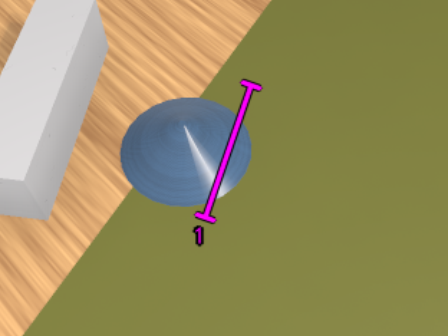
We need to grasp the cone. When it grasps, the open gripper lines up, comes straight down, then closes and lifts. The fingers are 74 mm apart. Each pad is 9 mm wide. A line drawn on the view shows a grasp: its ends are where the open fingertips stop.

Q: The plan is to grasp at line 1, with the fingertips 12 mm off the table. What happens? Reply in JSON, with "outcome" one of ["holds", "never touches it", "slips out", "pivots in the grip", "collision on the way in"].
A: {"outcome": "never touches it"}
